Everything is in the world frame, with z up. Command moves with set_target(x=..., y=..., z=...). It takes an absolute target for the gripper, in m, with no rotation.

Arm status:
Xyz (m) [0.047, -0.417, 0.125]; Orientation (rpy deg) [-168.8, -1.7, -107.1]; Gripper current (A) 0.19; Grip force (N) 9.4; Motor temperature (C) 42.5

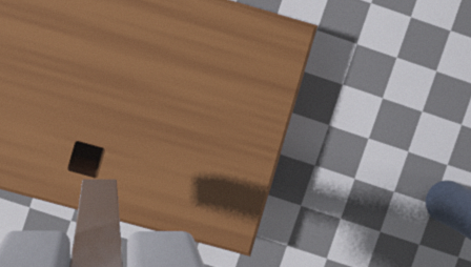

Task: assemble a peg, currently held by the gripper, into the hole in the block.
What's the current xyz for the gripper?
[0.047, -0.417, 0.125]
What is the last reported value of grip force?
9.4 N
